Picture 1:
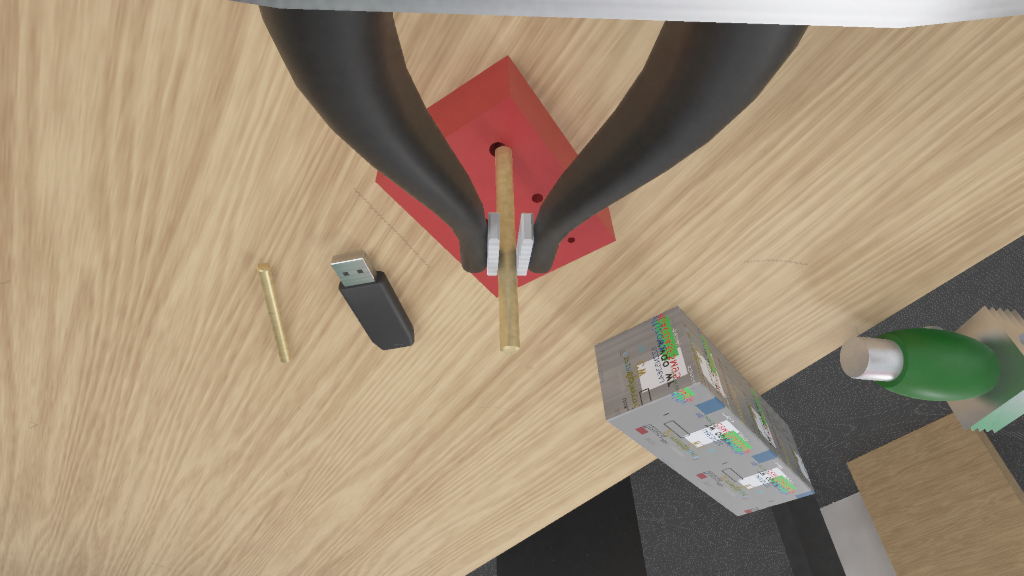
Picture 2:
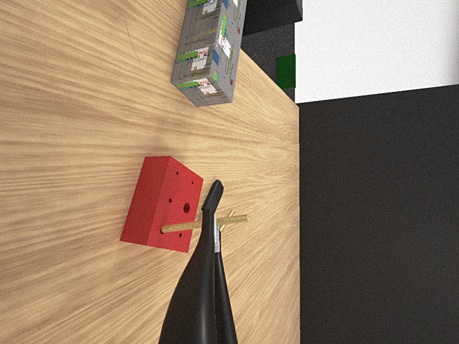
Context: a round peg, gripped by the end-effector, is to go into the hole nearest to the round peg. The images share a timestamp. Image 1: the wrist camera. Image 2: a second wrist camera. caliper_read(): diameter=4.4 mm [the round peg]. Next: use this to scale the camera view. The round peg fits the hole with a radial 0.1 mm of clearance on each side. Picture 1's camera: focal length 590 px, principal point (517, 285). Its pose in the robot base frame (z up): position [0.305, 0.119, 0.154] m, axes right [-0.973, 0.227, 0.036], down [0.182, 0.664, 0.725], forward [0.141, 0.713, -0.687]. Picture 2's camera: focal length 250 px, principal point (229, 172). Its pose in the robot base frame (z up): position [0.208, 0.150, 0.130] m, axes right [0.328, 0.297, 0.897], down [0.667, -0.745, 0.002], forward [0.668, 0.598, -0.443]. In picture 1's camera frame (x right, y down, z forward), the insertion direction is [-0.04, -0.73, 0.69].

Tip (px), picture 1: (503, 150)
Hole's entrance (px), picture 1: (498, 149)
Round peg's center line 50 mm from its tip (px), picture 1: (509, 328)
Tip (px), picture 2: (162, 229)
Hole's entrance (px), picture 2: (162, 230)
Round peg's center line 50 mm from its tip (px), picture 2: (240, 218)
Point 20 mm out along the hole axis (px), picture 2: (188, 234)
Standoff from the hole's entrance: 0.7 mm
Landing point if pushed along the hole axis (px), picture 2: (161, 229)
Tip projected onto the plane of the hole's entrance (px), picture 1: (503, 148)
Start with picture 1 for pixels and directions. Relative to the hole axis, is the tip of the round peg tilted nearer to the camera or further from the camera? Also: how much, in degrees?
Nearer, 17°
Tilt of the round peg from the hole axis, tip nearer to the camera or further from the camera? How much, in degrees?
Nearer, 17°
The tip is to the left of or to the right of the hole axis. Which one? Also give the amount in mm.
Right, 1.4 mm
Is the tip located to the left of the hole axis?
No
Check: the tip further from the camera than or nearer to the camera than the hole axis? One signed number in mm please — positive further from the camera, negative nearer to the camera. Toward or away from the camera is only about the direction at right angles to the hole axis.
-0.2
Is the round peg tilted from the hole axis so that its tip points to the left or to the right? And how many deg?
0°
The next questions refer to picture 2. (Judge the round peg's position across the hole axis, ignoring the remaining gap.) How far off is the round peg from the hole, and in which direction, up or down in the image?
0.7 mm up
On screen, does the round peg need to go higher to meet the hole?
No
